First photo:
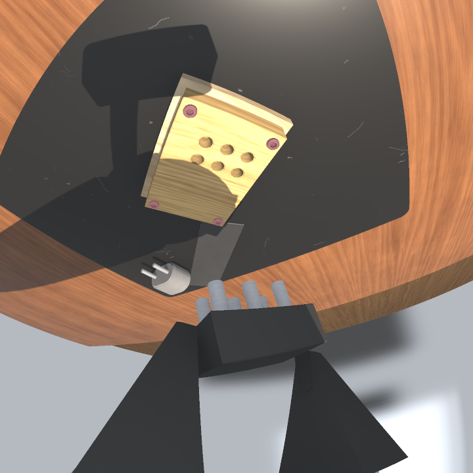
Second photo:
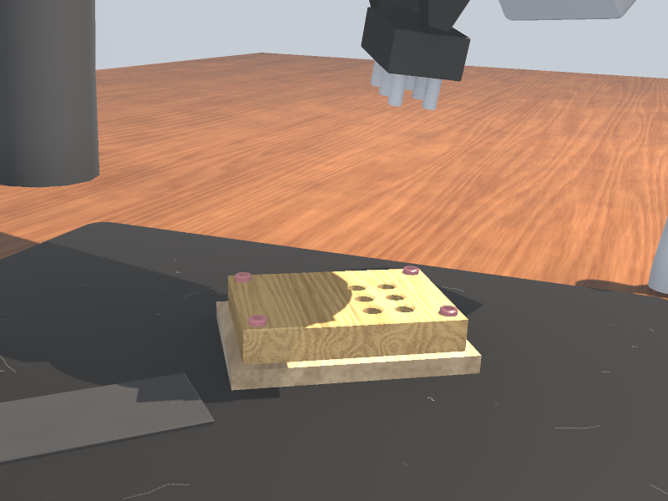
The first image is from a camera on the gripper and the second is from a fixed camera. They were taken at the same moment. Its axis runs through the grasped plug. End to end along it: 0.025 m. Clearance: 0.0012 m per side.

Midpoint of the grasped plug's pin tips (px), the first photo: (240, 292)
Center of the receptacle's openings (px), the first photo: (222, 159)
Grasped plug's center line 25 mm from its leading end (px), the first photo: (259, 362)
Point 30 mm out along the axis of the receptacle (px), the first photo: (223, 198)
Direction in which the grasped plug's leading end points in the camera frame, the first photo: [-0.24, -0.78, 0.58]
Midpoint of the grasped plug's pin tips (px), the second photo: (401, 96)
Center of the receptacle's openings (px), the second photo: (379, 297)
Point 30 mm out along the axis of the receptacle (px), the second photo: (383, 220)
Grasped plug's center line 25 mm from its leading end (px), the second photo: (416, 22)
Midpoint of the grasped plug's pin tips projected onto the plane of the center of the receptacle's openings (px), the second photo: (389, 300)
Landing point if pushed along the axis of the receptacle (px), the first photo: (230, 157)
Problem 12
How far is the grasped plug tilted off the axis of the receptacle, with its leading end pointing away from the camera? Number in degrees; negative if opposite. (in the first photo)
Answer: 0.6
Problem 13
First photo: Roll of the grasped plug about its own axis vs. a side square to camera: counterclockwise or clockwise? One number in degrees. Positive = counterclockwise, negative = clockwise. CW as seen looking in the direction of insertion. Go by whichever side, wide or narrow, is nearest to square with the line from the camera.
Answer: -33.6
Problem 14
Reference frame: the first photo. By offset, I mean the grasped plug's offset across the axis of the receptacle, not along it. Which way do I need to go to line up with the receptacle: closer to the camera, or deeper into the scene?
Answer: Deeper into the scene.
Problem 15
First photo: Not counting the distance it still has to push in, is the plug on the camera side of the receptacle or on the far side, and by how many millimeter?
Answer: On the camera side, 1.0 mm.
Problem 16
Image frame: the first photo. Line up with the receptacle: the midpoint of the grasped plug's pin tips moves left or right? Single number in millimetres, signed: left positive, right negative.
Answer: 4.7
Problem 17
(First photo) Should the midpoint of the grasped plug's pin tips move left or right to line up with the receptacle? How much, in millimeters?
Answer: Left, 4.7 mm
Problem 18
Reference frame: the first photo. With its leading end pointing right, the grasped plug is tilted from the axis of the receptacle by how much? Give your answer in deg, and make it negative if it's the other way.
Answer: -10.5
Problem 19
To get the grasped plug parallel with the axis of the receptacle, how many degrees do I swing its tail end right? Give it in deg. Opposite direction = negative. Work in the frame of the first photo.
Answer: -10.5
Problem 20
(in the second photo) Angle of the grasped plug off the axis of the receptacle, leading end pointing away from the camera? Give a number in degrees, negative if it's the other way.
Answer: 7.1
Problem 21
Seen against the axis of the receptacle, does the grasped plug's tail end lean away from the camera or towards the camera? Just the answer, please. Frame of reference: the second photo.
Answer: Towards
